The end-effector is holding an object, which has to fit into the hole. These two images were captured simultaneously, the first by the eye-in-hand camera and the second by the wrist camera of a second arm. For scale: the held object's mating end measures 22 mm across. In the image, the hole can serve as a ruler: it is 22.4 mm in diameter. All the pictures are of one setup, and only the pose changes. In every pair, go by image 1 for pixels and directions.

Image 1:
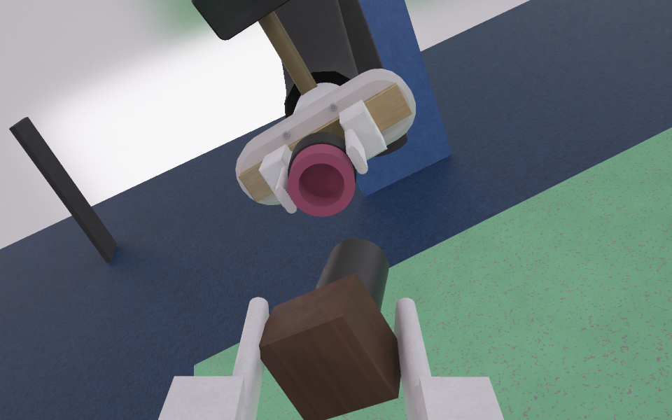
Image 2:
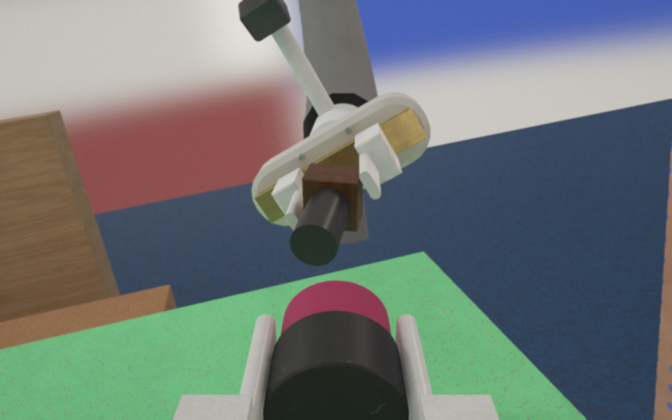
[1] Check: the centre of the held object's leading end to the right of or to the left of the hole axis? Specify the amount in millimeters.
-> 14.7 mm right

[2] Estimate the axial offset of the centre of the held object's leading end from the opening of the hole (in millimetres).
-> 72.2

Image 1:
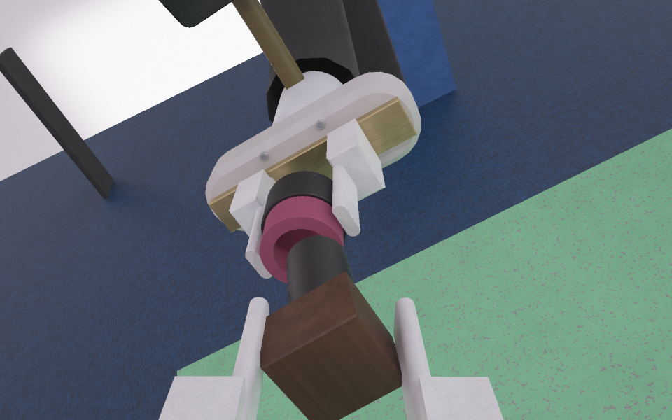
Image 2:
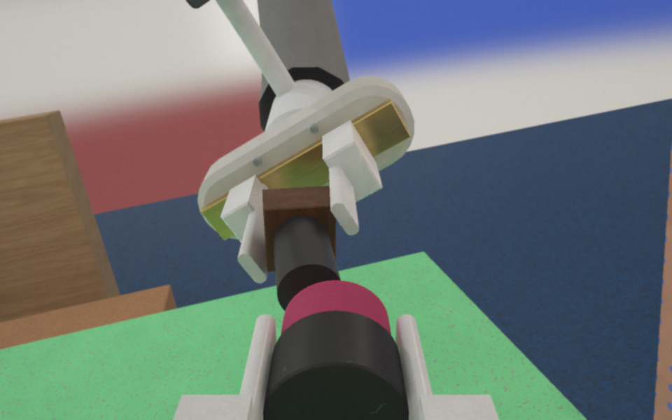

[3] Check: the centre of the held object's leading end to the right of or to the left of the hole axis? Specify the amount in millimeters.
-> 5.8 mm right

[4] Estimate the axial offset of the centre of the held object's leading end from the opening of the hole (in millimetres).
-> 14.7

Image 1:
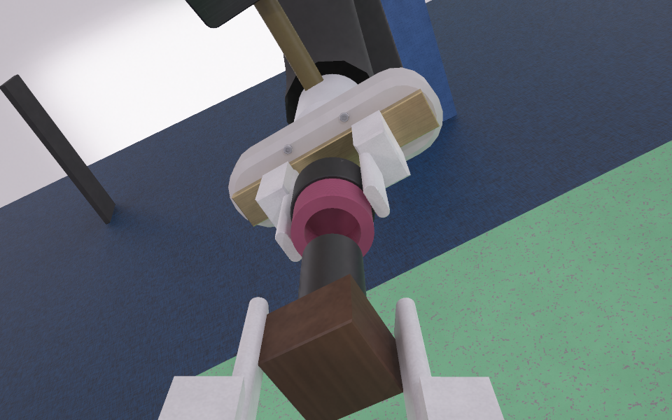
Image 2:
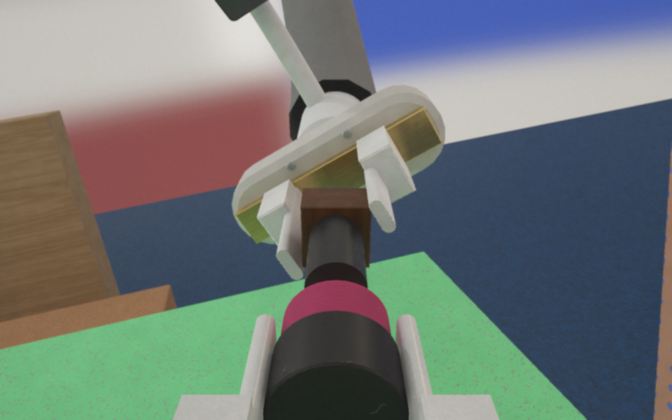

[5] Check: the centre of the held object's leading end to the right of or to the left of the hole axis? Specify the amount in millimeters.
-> 0.0 mm

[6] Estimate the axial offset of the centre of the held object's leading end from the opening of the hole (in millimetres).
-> 19.4

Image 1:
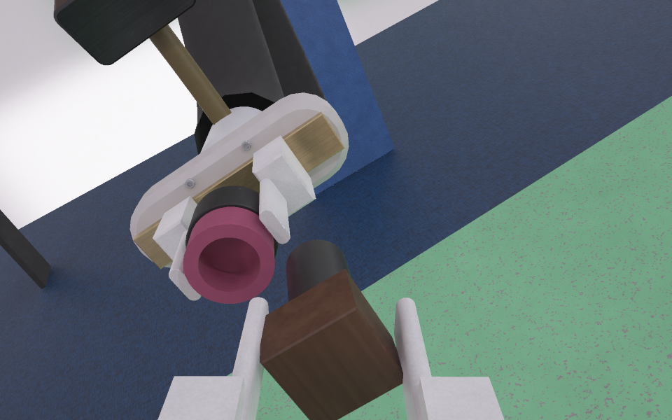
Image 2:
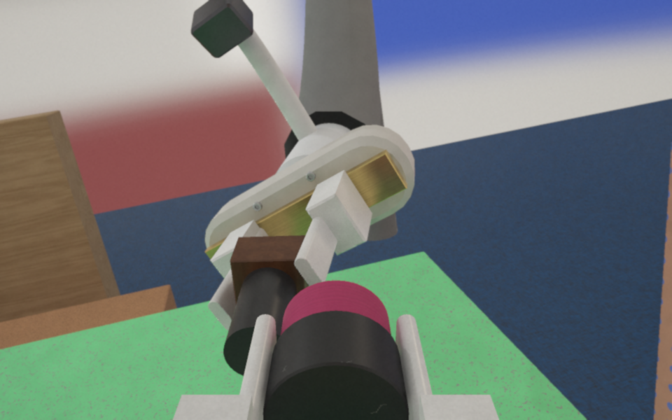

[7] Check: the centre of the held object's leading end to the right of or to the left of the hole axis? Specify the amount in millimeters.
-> 31.3 mm right

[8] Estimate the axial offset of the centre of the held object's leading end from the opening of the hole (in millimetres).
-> 6.1

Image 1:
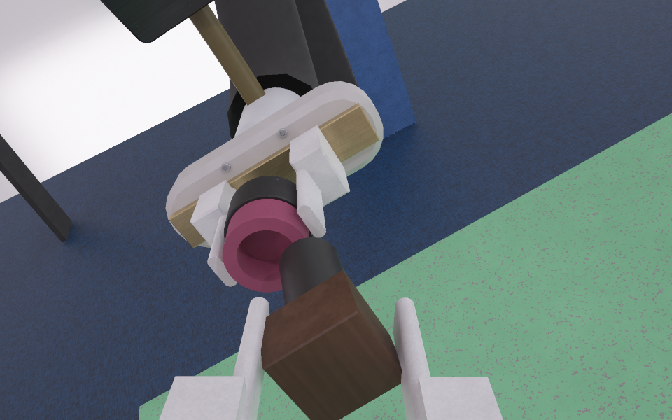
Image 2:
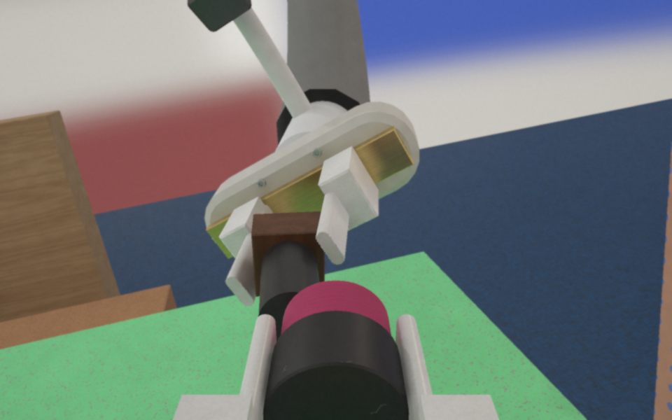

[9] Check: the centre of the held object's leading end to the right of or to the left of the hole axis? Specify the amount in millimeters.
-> 15.8 mm right

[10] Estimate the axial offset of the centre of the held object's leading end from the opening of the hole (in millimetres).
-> 10.6
